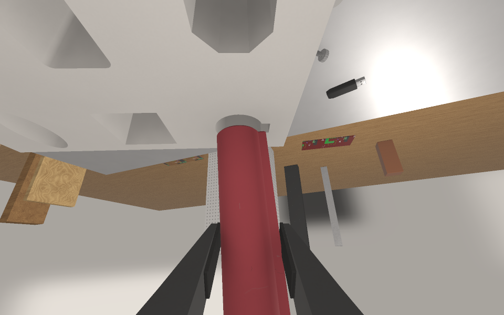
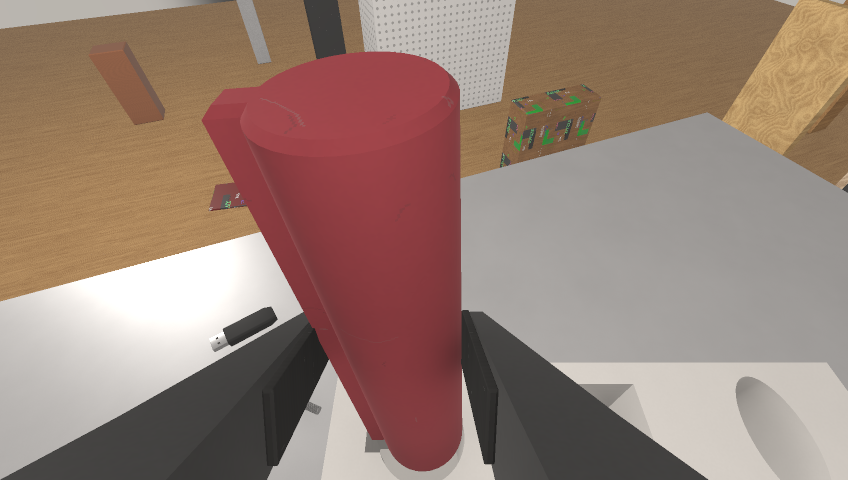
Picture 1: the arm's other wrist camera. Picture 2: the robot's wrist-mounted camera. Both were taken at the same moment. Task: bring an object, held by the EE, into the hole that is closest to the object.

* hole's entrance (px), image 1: x=239, y=128
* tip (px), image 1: x=237, y=134
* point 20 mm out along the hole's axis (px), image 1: x=239, y=157
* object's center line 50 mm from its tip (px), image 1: x=244, y=216
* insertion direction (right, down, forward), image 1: [-0.04, -0.91, 0.41]
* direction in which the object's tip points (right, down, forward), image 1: [-0.10, -0.93, 0.35]
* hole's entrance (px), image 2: x=421, y=435
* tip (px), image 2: x=423, y=428
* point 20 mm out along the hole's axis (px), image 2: x=420, y=417
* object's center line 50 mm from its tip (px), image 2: x=408, y=359
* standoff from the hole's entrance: 0.0037 m
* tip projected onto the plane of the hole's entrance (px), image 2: x=424, y=431
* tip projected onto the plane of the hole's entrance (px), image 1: x=237, y=129
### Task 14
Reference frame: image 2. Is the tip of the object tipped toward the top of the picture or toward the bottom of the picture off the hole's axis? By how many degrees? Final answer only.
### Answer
down, 3°
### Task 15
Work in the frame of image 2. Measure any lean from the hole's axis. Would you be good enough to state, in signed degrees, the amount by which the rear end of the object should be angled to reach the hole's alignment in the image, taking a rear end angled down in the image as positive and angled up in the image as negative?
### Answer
+3°
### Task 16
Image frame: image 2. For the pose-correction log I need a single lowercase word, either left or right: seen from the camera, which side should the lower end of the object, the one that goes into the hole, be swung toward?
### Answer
left
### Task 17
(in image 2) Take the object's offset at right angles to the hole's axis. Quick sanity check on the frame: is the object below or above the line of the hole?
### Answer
Above
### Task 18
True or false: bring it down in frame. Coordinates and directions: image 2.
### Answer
True
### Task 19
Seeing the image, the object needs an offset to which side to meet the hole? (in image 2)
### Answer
The left
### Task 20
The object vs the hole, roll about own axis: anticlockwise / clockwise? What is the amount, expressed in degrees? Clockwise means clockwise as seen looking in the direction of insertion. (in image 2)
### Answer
anticlockwise, 1°
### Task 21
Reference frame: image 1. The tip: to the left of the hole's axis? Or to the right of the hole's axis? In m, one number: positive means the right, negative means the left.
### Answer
-0.0009
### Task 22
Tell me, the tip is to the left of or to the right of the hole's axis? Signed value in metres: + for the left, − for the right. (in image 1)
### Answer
0.0009
